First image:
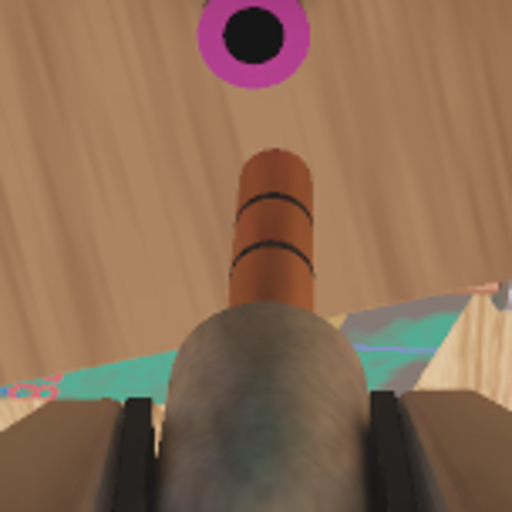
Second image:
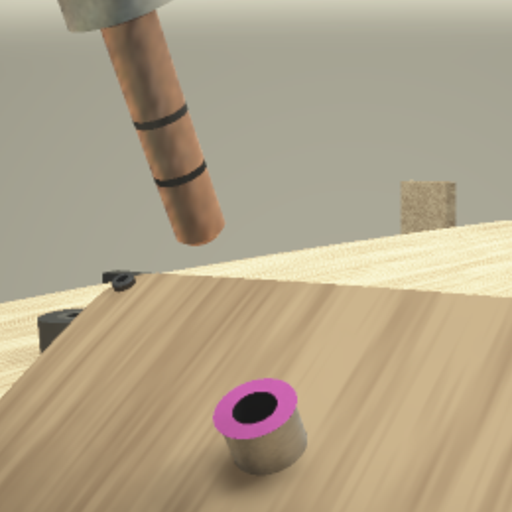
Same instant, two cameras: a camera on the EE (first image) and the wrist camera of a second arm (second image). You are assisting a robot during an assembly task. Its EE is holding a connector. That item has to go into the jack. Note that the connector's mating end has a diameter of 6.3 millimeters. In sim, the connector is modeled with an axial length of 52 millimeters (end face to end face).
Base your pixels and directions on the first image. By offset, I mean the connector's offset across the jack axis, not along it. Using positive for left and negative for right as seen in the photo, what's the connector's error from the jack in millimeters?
-1.7 mm
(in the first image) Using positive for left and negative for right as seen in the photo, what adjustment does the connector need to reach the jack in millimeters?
+1.7 mm
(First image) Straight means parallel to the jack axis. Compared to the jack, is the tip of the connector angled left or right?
Right.
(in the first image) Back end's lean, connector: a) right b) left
b
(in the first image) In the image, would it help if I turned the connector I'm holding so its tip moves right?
No
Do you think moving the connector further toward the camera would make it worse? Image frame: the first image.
No
